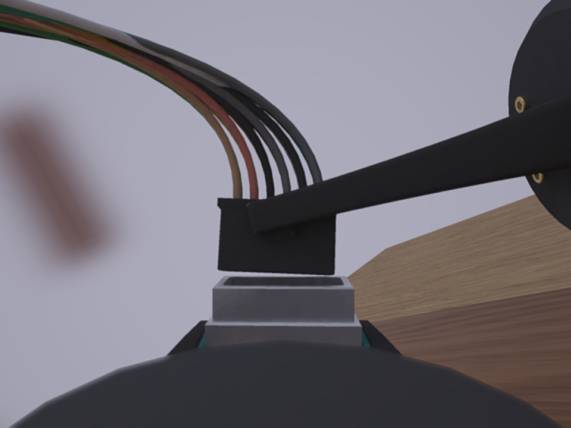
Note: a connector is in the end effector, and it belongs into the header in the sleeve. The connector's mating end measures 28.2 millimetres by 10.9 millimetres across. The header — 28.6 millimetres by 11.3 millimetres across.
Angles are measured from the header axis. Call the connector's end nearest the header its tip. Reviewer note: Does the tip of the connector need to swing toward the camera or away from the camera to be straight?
The tip needs to swing 11° away from the camera.
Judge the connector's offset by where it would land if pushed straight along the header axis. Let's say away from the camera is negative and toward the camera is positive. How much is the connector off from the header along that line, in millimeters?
-2 mm
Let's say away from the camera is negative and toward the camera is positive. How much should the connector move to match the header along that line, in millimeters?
+2 mm
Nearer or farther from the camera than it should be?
farther
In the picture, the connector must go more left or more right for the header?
More right
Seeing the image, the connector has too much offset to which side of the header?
The left
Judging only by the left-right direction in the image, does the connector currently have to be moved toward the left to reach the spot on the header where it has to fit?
No
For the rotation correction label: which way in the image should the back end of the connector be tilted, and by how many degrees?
Left, 2°
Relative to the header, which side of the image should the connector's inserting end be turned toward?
Right
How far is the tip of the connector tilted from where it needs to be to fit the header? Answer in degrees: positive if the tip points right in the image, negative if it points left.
-2°
